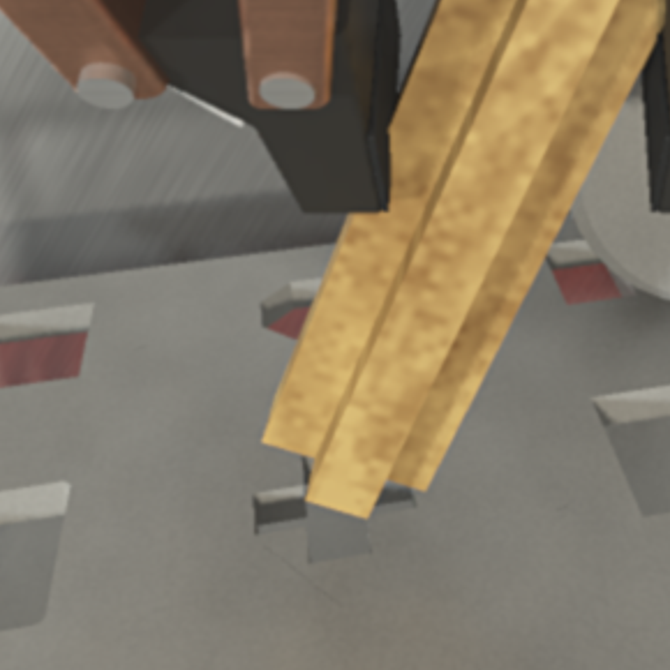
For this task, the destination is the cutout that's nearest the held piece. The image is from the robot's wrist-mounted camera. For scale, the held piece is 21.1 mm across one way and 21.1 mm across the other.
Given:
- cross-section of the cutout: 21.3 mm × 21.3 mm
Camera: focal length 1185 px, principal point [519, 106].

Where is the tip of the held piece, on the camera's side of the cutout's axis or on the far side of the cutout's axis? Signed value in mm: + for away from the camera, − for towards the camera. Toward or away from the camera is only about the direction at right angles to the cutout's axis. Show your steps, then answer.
Tip at [346, 451], cutout at [334, 500]
Gap along the axis ≈ 12.7 mm
Pushed straight in, it lands at [354, 528]
Its miss has a component of 31.3 px towards the camera
Scale that way ≈ 5.31 px/mm
Offset = 31.3 / 5.31 = 5.9 mm
=> -5.9
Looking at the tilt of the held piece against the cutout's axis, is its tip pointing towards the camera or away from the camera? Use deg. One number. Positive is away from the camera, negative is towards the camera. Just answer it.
10
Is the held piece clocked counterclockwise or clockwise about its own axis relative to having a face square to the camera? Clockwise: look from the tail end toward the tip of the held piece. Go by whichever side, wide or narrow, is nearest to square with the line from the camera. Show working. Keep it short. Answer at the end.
Across its tip, its midline runs from [274, 429] to [415, 472]
Square to the camera, that would run from [278, 420] to [413, 481]
So it's rolled about 10° counterclockwise
=> counterclockwise
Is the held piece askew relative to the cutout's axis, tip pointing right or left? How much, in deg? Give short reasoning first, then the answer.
Tip at [346, 451]
50 mm back along its center line: [491, 131]
If it were straight, that would be at [307, 84]
The difference has a component of 173.5 px right
At about 9.28 px/mm, that's 173.5 / 9.28 = 18.7 mm
Its tail end leans asin(18.7 / 50) = 22° that way, so its tip points left
=> 22° left
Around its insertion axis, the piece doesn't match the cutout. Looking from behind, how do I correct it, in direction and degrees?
Counter-clockwise by 12°
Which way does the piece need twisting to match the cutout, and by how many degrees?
Counterclockwise, 12°
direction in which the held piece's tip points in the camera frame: [-0.38, 0.81, 0.44]
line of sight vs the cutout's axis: 49°
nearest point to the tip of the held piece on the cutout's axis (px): [325, 424]
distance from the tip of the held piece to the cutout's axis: 6.3 mm
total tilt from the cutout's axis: 24°
